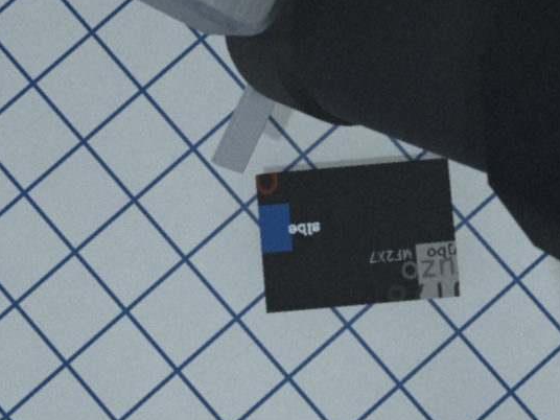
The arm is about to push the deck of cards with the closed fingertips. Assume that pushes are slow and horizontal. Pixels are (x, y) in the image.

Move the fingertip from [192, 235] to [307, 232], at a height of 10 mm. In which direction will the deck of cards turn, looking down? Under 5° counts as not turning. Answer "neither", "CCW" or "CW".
neither
